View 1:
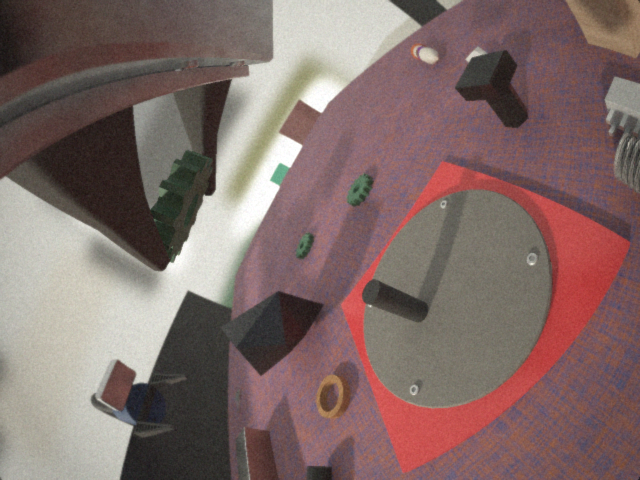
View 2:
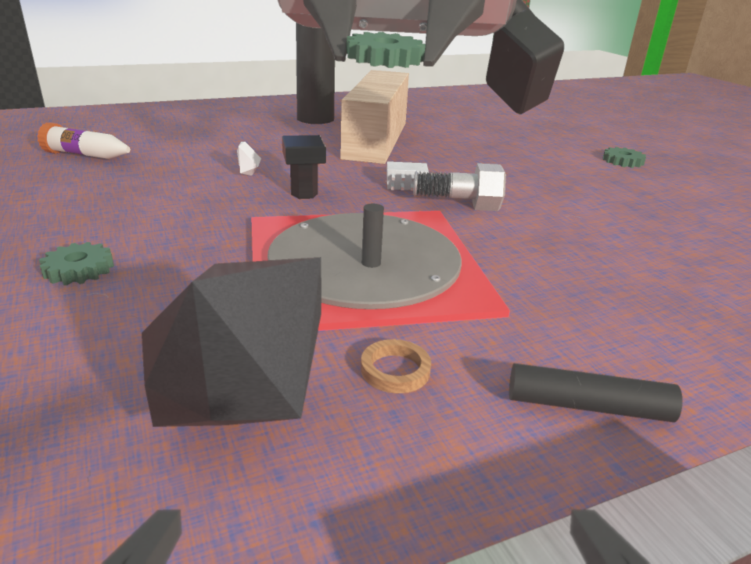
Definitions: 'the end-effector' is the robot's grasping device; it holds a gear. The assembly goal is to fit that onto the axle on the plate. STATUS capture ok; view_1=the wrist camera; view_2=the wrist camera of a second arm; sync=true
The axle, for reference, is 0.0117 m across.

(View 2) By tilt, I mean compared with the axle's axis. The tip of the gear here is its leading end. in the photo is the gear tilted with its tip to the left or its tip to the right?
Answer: left
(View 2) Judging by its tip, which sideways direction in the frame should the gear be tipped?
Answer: Right
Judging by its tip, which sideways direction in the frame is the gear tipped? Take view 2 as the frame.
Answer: Left
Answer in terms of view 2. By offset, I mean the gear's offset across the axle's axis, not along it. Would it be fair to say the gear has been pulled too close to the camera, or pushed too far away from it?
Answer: pushed
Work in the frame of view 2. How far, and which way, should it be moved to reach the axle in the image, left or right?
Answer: 2.1 mm left
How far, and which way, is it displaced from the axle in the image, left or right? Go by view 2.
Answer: 2.1 mm right
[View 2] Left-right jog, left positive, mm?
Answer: 2.1 mm
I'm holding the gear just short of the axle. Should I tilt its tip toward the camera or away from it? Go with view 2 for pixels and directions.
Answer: Toward the camera.
